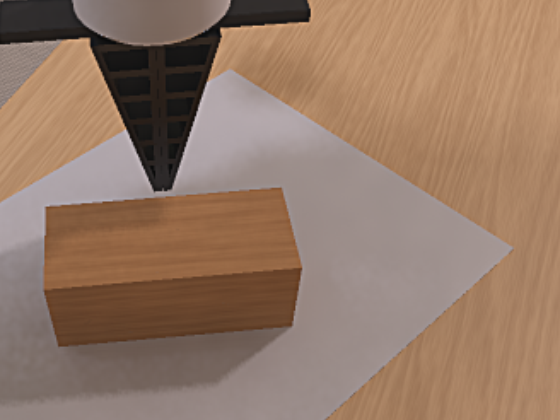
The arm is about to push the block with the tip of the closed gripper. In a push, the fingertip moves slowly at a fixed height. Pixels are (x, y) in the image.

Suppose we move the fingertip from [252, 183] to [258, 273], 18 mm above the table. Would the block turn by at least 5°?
Yes
